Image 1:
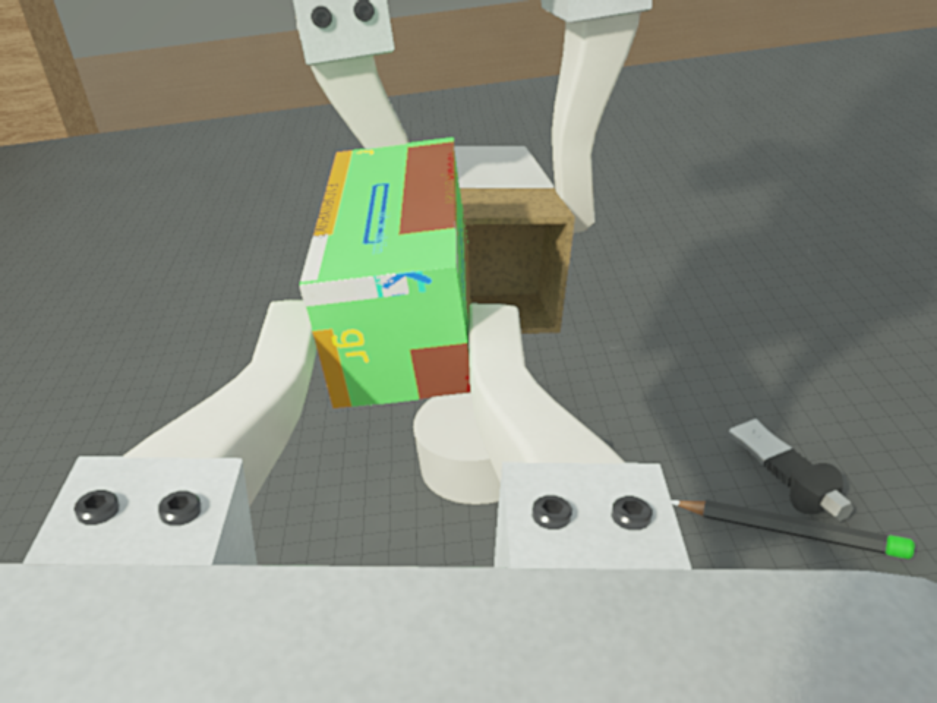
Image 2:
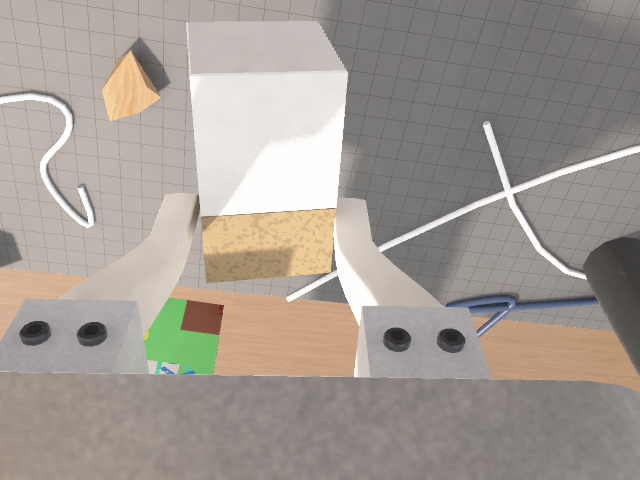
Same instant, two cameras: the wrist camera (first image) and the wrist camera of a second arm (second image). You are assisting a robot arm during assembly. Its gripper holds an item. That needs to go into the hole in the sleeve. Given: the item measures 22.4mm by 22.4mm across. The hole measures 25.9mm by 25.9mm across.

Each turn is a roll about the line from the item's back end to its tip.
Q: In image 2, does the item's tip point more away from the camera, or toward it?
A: toward
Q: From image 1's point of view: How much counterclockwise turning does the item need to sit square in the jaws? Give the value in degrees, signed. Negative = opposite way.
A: -9.1
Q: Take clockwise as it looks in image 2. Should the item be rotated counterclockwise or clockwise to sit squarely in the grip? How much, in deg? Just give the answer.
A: 9.1 deg counterclockwise
